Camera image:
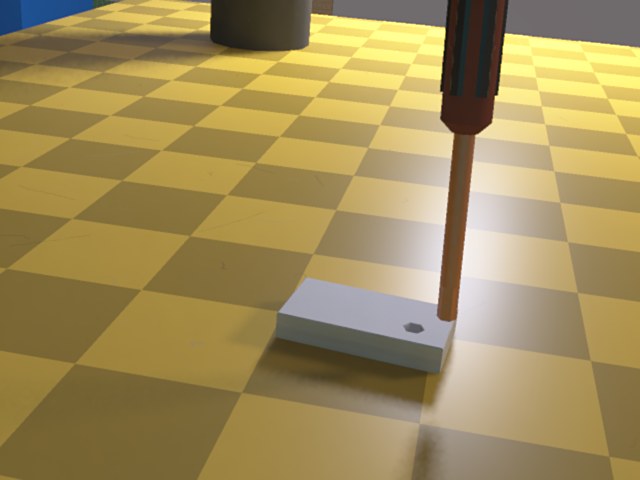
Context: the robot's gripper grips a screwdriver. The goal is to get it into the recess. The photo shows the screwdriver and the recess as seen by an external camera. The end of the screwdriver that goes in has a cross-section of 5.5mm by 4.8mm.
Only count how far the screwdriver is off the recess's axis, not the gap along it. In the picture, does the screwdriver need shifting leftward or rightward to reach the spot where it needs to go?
It needs shifting leftward.
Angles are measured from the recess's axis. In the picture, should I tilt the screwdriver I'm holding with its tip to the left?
Yes
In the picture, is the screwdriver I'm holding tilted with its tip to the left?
No
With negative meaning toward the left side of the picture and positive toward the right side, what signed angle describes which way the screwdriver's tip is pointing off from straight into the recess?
+2°
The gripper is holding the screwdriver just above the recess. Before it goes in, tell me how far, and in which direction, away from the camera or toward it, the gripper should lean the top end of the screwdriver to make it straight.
4 degrees, toward the camera
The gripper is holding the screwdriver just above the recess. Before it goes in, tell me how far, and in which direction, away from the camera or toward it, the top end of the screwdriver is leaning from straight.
4 degrees, away from the camera
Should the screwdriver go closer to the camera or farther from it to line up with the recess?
Farther
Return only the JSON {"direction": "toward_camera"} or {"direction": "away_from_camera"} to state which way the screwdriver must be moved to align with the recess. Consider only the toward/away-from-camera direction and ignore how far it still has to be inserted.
{"direction": "away_from_camera"}
